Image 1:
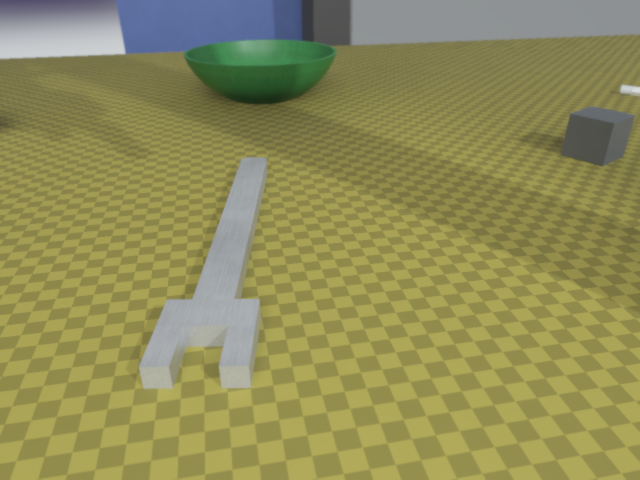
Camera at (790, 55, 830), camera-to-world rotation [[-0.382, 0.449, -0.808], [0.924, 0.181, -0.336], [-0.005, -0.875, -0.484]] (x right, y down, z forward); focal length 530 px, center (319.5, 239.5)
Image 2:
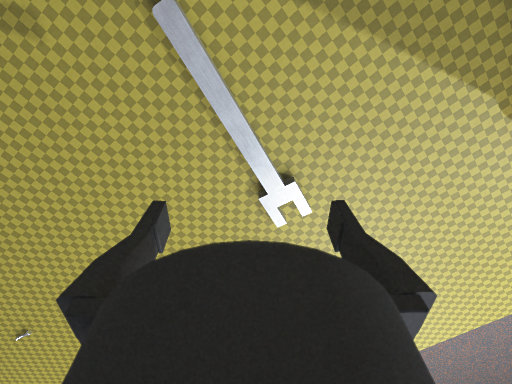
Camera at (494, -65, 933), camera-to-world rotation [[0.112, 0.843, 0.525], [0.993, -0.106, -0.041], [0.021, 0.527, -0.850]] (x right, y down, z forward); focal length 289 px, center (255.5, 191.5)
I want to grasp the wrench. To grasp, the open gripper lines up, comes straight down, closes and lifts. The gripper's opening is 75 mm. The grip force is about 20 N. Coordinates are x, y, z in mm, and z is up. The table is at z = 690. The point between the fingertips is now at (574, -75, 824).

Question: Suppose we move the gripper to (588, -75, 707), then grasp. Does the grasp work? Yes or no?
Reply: No

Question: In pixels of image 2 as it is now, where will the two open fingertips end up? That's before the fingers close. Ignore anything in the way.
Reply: (206, 145) and (295, 145)

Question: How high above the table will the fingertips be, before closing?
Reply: 17 mm

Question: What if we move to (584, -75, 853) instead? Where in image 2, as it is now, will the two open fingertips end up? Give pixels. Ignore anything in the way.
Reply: (158, 279) and (345, 278)

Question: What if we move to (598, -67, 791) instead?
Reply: (205, 212) and (328, 212)
